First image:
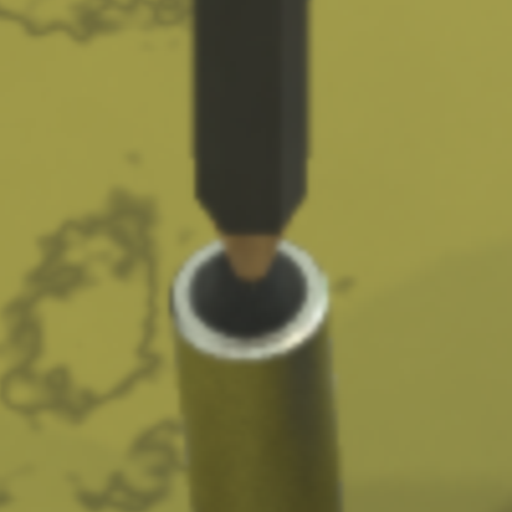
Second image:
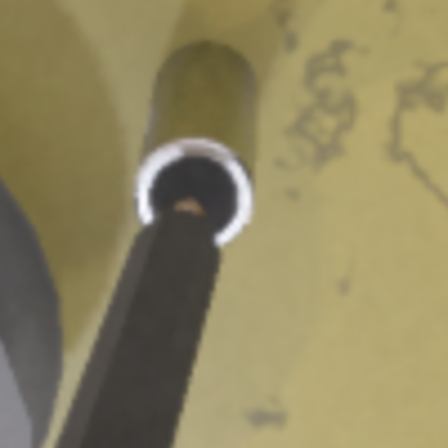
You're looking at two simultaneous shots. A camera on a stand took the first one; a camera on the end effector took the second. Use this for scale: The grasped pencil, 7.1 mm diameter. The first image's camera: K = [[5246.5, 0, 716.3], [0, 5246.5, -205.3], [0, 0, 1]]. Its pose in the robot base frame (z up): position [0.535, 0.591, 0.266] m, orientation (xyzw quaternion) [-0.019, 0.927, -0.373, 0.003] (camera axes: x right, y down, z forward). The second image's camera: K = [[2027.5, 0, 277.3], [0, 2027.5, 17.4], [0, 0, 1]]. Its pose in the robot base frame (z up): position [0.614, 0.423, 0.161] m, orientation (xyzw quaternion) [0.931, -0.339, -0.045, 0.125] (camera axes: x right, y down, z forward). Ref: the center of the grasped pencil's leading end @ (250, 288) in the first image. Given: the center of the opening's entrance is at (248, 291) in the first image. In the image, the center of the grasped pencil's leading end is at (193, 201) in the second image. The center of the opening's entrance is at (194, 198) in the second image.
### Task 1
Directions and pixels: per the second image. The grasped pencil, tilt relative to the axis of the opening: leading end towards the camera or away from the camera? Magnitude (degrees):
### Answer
1° towards
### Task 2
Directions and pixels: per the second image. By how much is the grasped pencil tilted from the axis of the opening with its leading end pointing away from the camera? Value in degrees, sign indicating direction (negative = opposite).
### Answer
-1
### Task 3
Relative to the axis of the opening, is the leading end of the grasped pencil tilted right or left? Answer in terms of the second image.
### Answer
Right
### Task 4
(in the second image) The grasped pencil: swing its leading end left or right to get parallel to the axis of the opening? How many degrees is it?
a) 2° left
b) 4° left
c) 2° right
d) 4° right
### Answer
b
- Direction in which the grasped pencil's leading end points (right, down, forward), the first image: [-0.07, 0.66, 0.75]
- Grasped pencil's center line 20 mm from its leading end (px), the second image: (162, 297)
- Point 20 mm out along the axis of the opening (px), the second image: (183, 293)
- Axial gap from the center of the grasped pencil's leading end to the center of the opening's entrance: 0.2 mm
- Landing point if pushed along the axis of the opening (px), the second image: (193, 200)
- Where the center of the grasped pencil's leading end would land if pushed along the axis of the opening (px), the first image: (250, 290)
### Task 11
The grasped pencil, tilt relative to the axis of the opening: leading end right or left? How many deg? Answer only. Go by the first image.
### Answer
3° left
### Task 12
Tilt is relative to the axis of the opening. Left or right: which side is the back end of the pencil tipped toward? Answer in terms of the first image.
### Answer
Right
